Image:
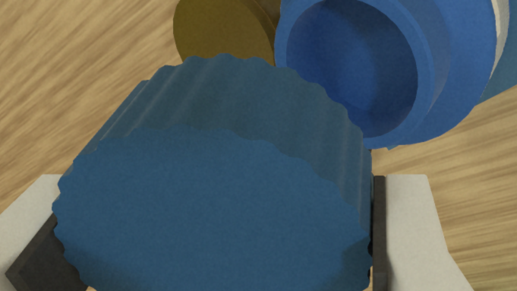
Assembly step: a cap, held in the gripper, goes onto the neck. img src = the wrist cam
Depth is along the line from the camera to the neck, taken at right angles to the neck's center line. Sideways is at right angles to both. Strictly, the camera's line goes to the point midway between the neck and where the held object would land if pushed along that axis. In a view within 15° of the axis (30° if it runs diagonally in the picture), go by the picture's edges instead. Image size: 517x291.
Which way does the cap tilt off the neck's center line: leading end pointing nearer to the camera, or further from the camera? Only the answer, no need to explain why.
Further

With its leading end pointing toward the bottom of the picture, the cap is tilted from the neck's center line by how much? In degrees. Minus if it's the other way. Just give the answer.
-16

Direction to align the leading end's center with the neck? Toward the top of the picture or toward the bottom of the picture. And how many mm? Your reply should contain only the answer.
Up, 1.0 mm

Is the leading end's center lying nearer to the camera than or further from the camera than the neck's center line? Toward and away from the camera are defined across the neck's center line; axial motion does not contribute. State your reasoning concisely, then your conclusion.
Leading end at [248, 176], neck at [349, 74]
Gap along the axis ≈ 50.8 mm
Pushed straight on, it lands at [340, 88]
Its miss has a component of 16.6 px further from the camera
Scale that way ≈ 2.83 px/mm
Offset = 16.6 / 2.83 = 5.9 mm
Answer: Further
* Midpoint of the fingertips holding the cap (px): [241, 205]
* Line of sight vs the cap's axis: 38°
